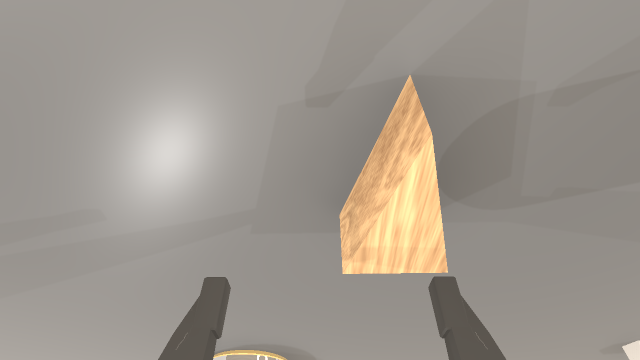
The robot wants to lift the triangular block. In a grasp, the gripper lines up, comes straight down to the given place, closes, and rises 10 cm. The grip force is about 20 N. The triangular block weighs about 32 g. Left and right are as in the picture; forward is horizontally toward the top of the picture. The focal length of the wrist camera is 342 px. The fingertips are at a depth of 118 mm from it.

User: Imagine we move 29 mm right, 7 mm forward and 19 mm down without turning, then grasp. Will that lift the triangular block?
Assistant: Yes

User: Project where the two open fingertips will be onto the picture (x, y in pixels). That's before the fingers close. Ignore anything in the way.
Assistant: (314, 225) and (500, 224)
